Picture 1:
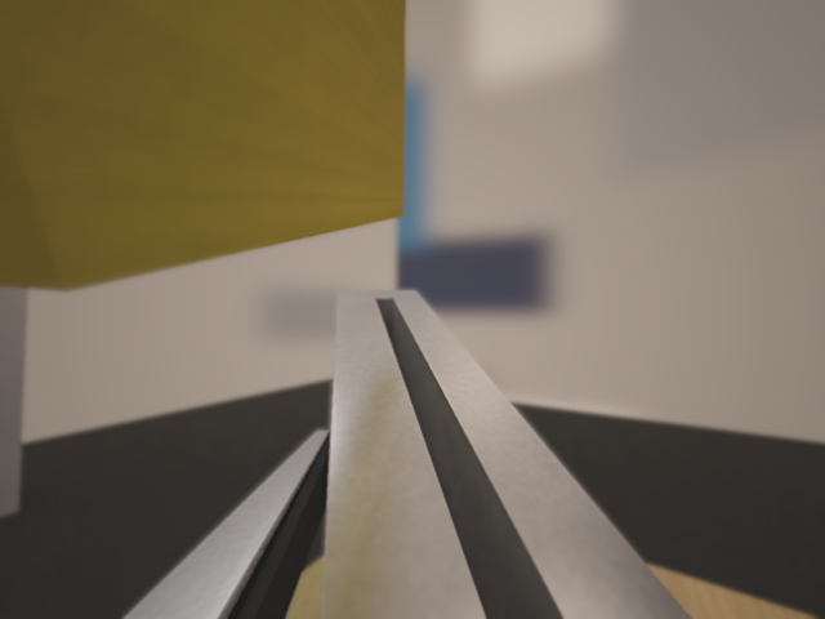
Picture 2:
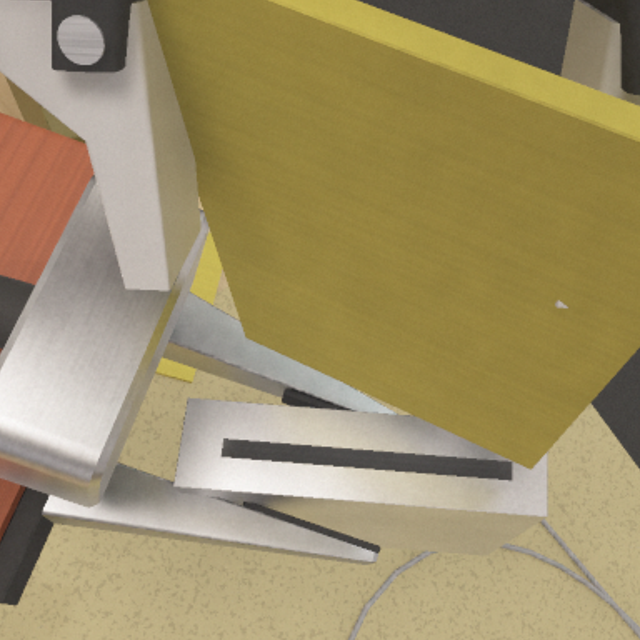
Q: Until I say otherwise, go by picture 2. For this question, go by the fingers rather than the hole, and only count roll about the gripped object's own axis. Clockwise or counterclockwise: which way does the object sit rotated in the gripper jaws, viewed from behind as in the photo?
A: Clockwise

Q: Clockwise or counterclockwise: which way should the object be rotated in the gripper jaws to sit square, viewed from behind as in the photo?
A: Counterclockwise

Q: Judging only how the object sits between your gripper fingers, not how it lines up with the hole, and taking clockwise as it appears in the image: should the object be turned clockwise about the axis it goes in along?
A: No

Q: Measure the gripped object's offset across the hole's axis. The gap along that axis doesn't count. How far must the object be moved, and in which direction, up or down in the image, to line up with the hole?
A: 9 mm down

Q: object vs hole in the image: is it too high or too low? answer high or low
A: high

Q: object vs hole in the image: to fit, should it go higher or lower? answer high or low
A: low

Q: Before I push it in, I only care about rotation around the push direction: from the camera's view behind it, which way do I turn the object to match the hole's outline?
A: Counterclockwise

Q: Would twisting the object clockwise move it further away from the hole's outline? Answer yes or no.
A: Yes

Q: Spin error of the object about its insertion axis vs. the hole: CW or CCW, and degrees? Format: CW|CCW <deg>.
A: CW 21.6

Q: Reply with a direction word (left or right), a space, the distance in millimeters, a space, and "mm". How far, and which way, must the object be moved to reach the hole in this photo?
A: left 4 mm

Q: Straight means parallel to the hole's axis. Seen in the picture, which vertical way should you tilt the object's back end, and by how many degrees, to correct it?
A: Down, 1.7°

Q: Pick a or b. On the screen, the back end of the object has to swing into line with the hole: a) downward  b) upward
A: a
